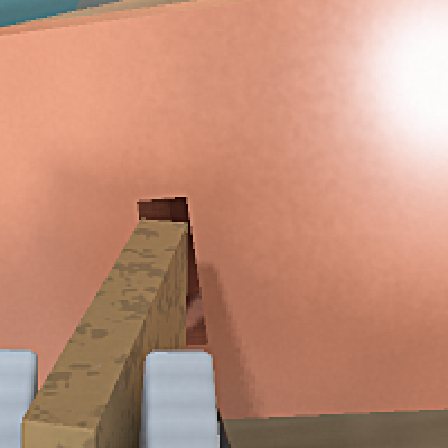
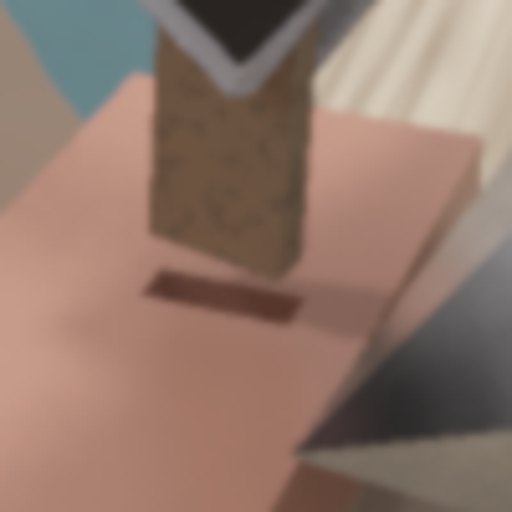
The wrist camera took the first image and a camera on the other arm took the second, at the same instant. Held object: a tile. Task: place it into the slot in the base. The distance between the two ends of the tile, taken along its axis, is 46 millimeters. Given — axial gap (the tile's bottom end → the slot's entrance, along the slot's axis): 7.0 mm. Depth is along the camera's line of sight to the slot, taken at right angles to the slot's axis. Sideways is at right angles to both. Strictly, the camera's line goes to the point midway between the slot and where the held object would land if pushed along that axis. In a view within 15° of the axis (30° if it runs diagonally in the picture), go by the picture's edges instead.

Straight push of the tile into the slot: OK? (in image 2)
Not yet. Swing the tile's rear end 3° left, pivoting on its leading end. Roll it 10° counterclockwise, as seen from its rear end. Then guide it straight in.

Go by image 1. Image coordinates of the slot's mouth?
(172, 272)

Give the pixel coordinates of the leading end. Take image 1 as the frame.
(163, 292)

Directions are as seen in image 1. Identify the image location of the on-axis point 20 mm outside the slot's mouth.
(139, 335)

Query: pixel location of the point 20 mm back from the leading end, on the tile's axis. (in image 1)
(128, 372)

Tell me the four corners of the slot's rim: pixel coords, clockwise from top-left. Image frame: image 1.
(136, 201), (186, 196), (208, 344), (158, 347)

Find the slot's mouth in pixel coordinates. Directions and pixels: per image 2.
(222, 296)

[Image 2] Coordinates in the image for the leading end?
(224, 248)

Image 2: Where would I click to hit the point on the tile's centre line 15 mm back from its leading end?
(230, 142)

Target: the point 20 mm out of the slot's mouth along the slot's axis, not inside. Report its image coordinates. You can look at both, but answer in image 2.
(223, 156)

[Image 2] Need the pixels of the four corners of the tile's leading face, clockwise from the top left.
(147, 235), (173, 215), (302, 261), (278, 283)

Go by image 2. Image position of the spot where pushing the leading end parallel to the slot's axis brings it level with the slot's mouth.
(224, 296)

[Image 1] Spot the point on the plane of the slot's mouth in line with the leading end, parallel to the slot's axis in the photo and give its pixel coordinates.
(173, 273)

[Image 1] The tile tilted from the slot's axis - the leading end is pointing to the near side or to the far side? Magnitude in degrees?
2° to the near side

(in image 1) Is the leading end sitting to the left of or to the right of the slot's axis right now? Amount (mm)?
0.2 mm right
